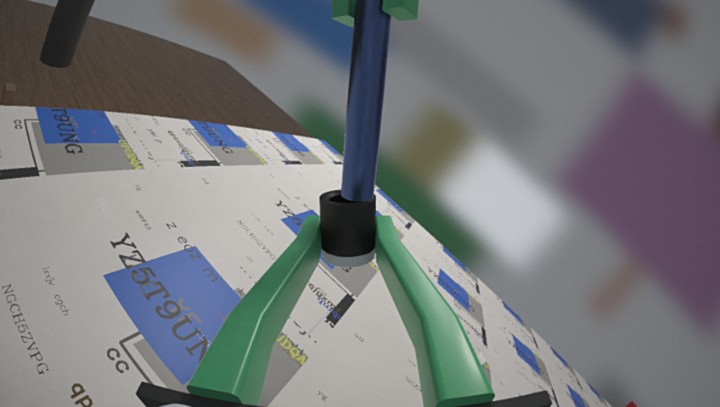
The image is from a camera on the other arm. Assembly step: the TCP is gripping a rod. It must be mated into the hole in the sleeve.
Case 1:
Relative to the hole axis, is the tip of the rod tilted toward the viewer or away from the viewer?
away
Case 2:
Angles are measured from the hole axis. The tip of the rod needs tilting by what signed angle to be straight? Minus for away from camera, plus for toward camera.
+4.8°
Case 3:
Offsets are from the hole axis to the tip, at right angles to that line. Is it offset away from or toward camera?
Toward
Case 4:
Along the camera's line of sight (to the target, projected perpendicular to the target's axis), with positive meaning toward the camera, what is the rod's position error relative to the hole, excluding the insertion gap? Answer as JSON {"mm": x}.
{"mm": 8.9}
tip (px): [357, 195]
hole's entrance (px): [347, 196]
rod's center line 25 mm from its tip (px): [361, 144]
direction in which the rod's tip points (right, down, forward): [-0.08, 0.92, 0.38]
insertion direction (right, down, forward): [0.00, 0.95, 0.31]
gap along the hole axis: 3.4 mm
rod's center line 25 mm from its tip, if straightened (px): [357, 143]
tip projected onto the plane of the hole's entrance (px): [357, 201]
